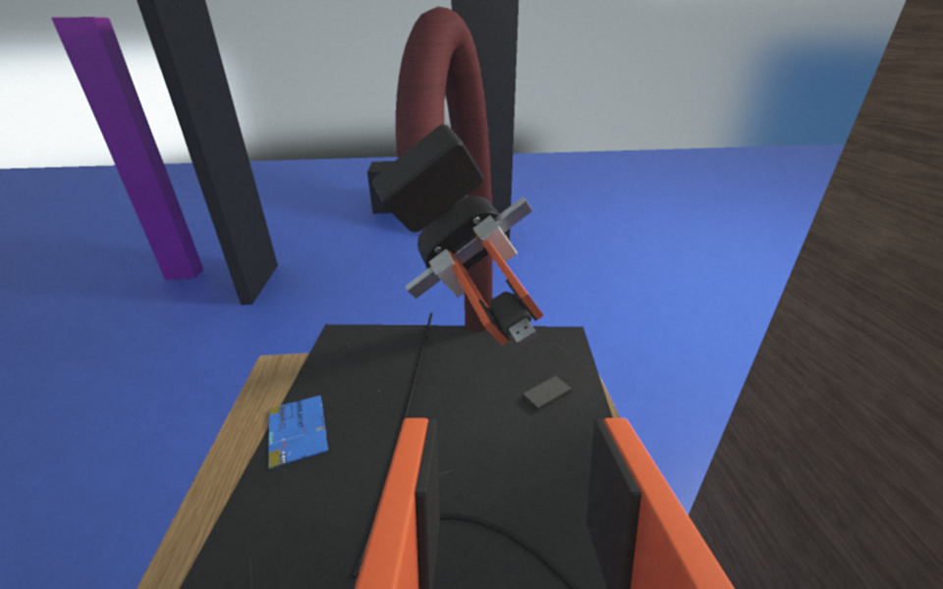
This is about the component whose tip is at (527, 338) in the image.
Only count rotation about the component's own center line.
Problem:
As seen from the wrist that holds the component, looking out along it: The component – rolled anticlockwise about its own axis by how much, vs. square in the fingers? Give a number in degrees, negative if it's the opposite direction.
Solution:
7
